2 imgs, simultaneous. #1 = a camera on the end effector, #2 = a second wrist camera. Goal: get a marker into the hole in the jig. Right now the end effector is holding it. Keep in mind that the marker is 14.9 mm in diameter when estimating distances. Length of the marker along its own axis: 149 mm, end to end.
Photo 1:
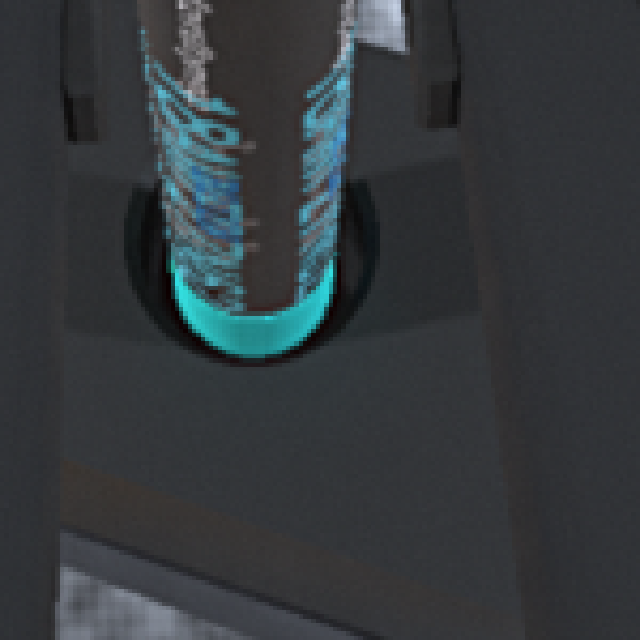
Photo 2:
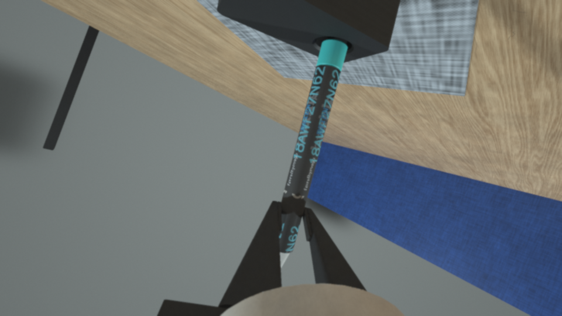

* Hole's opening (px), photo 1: (251, 235)
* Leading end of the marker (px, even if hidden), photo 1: (253, 279)
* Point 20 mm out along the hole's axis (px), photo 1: (240, 172)
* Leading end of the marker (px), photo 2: (335, 44)
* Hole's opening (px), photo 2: (332, 46)
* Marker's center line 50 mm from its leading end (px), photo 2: (313, 128)
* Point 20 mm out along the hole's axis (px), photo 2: (325, 79)
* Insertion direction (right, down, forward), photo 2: [0.21, -0.97, -0.09]
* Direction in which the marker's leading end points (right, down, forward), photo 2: [0.24, -0.97, -0.09]
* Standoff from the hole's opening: 0.04 cm
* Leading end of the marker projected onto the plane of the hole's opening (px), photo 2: (335, 43)
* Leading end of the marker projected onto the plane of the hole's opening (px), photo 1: (253, 280)
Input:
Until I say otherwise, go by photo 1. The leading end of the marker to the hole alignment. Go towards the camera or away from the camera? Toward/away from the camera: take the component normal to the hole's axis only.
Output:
Away
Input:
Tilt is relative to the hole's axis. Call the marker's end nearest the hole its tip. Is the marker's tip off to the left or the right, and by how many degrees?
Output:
The left, 2°
